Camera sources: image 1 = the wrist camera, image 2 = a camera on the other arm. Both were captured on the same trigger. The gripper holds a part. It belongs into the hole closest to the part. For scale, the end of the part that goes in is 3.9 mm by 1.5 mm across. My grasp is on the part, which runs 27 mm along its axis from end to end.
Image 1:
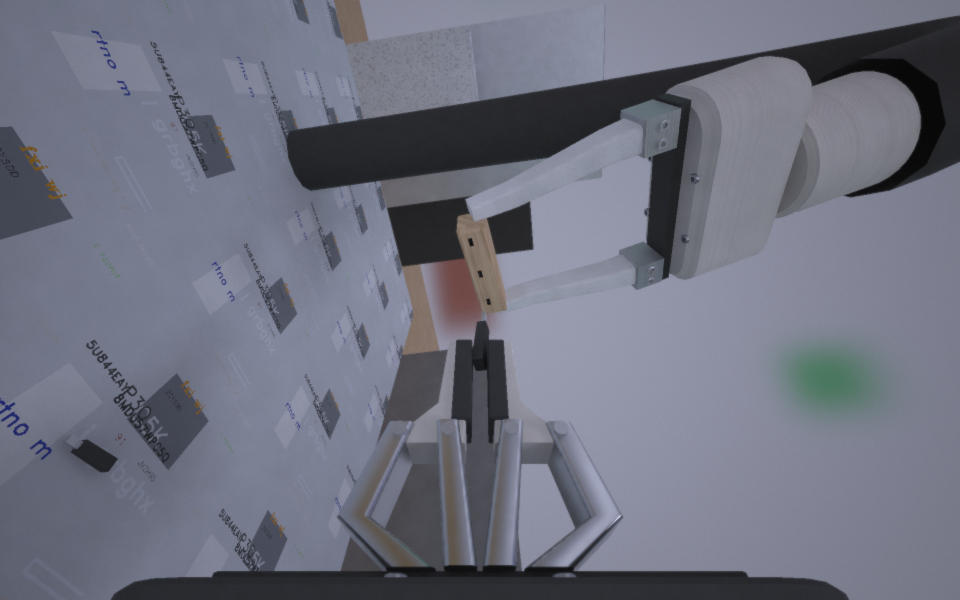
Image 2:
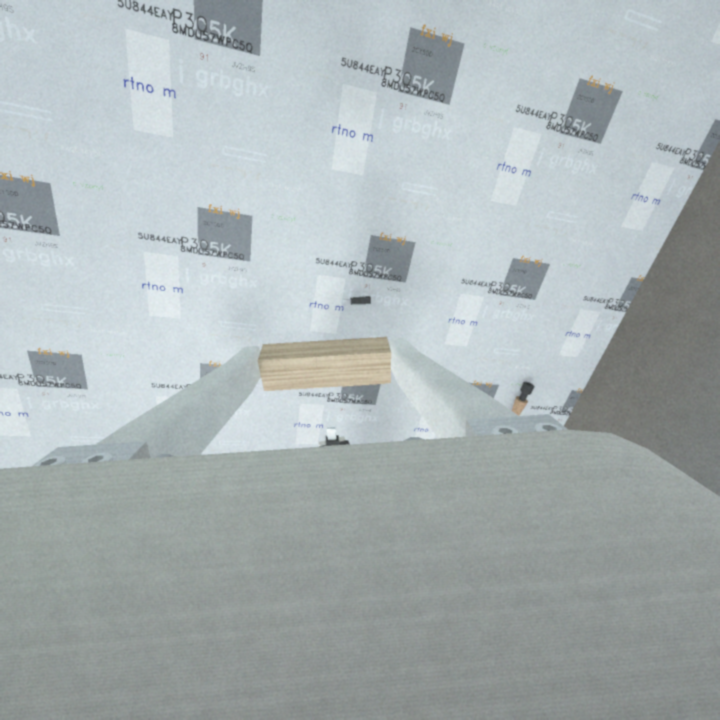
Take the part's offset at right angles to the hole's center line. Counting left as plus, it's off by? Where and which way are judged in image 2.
-0.8 mm
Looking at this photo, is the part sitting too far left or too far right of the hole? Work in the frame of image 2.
It's sitting too far right.
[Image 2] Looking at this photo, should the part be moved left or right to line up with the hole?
It should be moved left.
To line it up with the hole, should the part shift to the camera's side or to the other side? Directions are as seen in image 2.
the other side
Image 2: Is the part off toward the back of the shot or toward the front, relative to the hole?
Toward the front
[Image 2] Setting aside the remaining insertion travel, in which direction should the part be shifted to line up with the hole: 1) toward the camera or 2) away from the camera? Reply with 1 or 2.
2
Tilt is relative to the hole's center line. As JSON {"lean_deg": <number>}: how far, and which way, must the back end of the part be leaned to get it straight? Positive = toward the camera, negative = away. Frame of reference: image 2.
{"lean_deg": 4.9}
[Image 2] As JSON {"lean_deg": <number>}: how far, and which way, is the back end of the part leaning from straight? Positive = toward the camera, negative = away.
{"lean_deg": -4.9}
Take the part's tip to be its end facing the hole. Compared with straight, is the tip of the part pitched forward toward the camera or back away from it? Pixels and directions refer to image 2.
The tip is pitched forward toward the camera.
